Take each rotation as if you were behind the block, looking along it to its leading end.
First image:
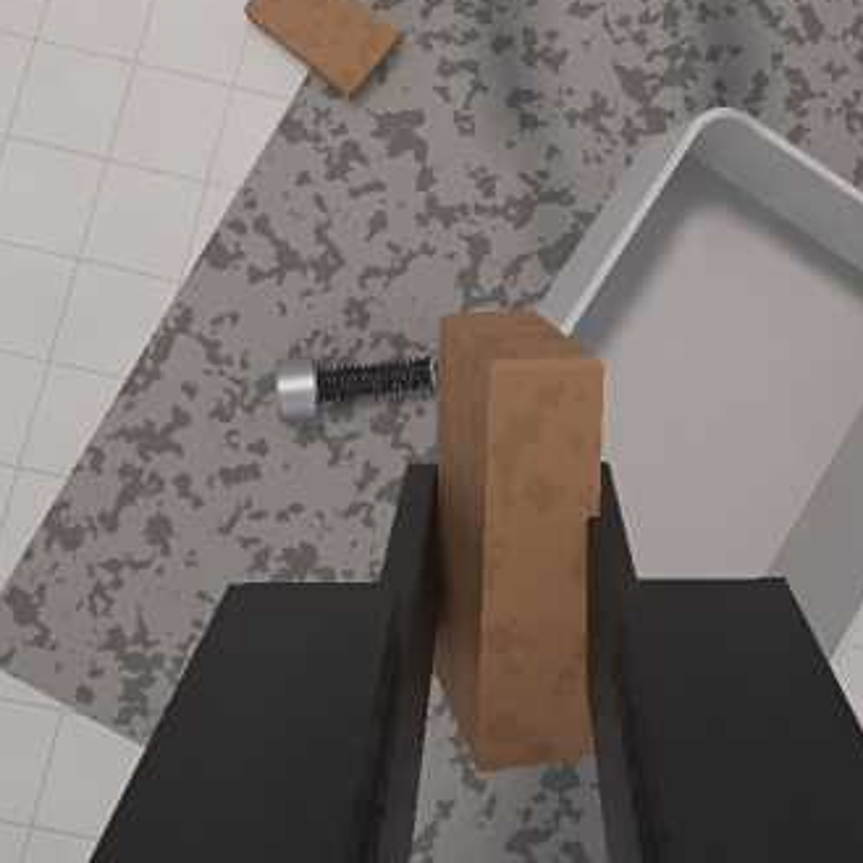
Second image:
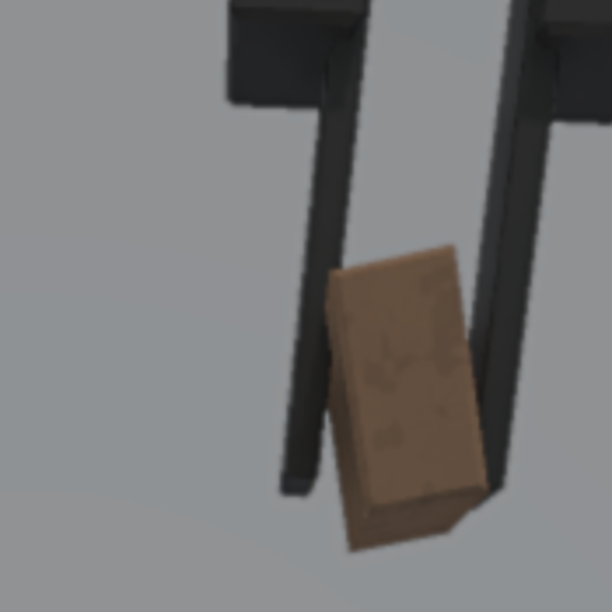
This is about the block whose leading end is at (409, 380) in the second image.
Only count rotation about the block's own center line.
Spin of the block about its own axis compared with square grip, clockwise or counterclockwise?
clockwise
